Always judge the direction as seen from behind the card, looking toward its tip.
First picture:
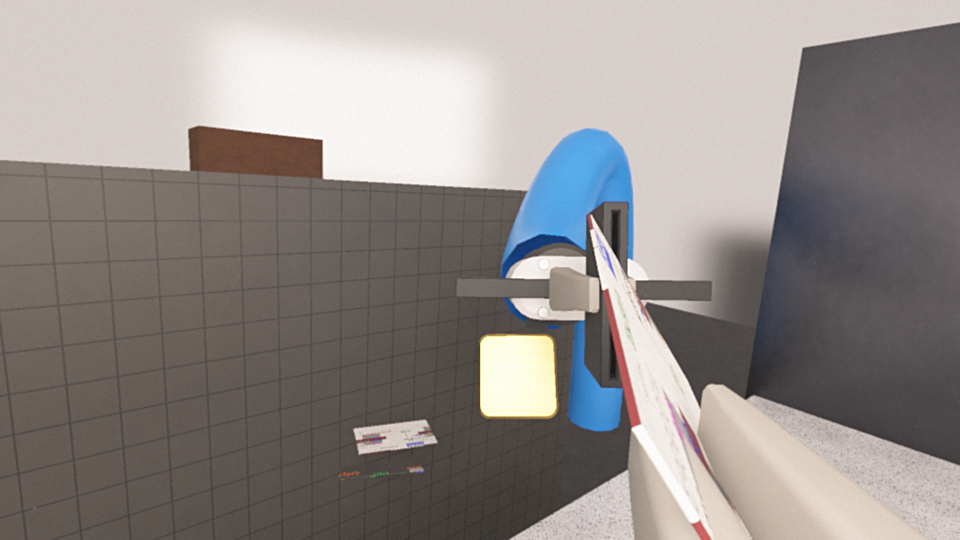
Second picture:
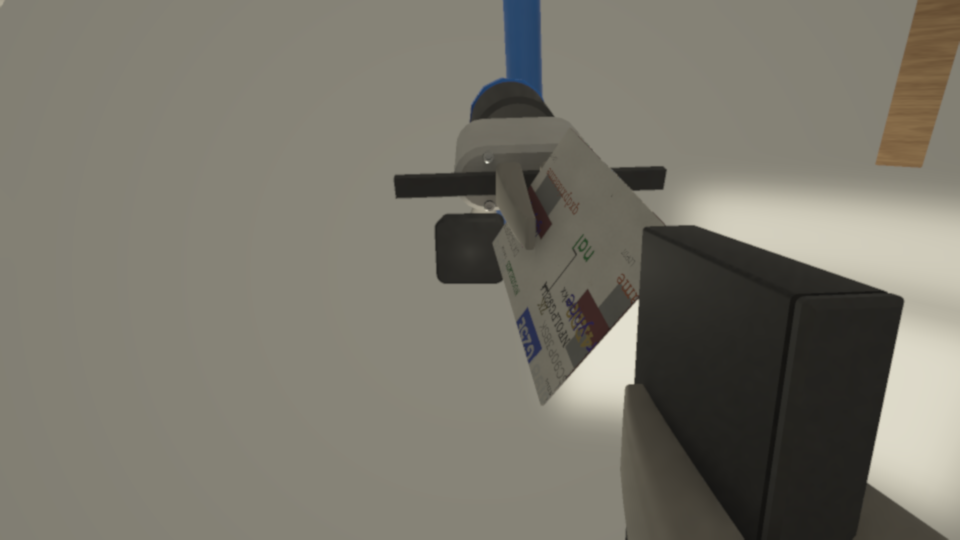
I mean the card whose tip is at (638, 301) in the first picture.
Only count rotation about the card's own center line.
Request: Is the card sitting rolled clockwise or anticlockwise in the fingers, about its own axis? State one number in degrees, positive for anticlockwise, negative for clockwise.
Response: 32
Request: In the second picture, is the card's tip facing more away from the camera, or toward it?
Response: Toward
